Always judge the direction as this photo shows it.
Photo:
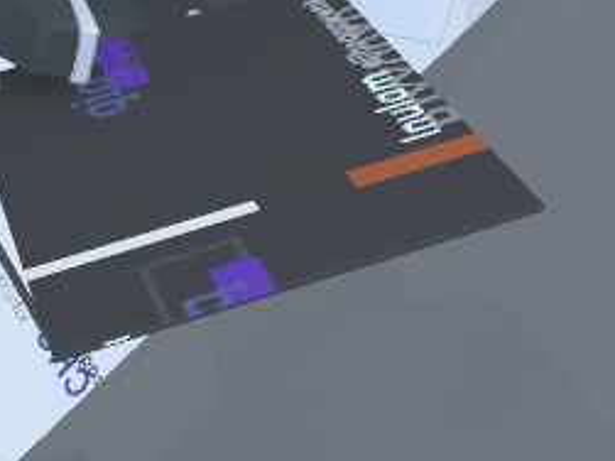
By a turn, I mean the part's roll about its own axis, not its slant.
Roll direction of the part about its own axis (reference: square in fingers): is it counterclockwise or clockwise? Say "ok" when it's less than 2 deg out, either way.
counterclockwise
